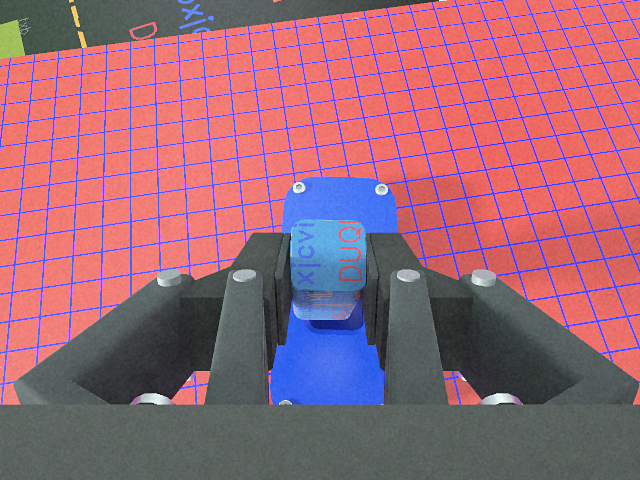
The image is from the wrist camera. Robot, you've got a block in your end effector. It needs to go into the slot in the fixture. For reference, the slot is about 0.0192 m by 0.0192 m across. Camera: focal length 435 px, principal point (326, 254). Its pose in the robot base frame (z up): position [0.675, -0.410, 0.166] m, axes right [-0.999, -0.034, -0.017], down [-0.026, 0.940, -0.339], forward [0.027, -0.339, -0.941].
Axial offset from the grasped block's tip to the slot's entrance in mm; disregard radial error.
Hard to tell from nearly end-on: roughly 7 to 23 mm. A side view would help.

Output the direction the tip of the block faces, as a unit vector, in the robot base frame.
[0.06, -0.02, -1.00]

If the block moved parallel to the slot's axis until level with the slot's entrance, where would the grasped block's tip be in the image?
(323, 301)

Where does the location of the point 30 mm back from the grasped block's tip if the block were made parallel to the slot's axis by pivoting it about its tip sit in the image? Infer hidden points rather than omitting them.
(319, 261)

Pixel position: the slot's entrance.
(337, 300)

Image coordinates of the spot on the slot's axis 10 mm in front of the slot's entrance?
(337, 293)

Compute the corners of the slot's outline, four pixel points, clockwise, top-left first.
(310, 273), (365, 274), (365, 329), (307, 327)

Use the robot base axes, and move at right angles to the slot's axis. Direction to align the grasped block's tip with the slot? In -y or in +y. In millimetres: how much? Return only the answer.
-y, 0.2 mm

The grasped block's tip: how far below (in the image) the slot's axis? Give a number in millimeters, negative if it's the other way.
0.0

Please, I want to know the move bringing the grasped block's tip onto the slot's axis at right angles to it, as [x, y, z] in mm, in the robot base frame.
[-4.7, -0.2, 0.0]

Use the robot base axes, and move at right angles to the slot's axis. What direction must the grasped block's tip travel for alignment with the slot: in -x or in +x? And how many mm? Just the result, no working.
-x, 4.7 mm

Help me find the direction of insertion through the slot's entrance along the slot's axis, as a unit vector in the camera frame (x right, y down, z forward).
[0.02, 0.34, 0.94]

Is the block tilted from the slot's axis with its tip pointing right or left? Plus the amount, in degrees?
Left, 4°

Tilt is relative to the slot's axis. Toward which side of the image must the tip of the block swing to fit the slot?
Right

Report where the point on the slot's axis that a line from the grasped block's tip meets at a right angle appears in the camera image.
(337, 291)

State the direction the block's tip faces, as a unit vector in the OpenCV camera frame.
[-0.05, 0.32, 0.95]

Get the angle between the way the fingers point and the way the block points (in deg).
43°

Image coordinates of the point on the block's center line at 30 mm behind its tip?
(327, 263)
